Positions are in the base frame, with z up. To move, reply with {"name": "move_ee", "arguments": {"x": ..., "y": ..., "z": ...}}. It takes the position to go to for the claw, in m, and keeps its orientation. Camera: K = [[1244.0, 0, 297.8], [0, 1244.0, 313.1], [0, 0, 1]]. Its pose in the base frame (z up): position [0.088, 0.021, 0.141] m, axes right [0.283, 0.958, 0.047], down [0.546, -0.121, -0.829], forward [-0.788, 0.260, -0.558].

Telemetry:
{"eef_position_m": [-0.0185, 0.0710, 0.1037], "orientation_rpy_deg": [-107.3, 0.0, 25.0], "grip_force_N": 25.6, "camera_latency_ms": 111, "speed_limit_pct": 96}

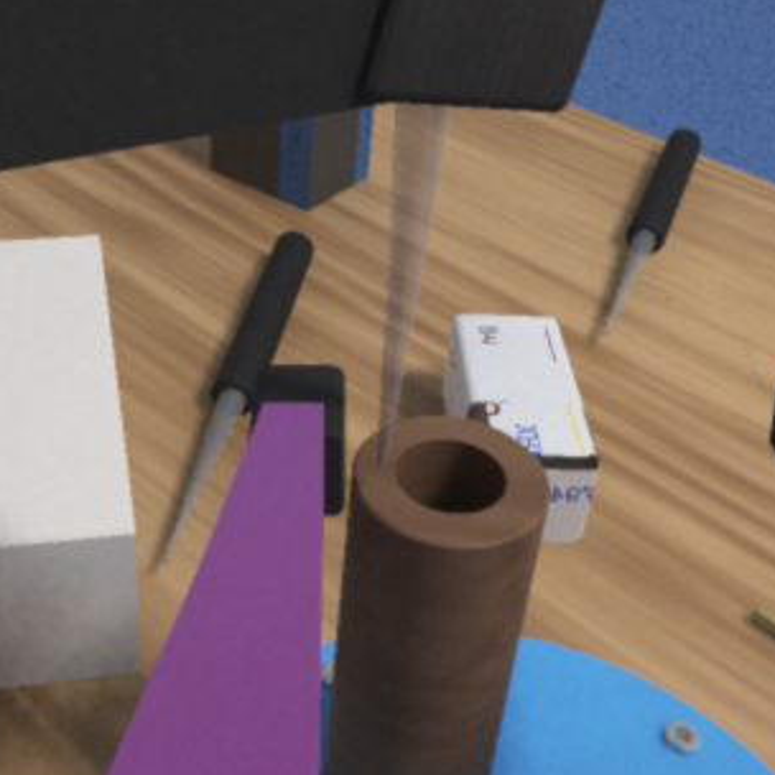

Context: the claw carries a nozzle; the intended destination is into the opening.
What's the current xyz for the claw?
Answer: [-0.0185, 0.0710, 0.1037]
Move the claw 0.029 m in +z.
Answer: {"name": "move_ee", "arguments": {"x": -0.0185, "y": 0.0710, "z": 0.1327}}
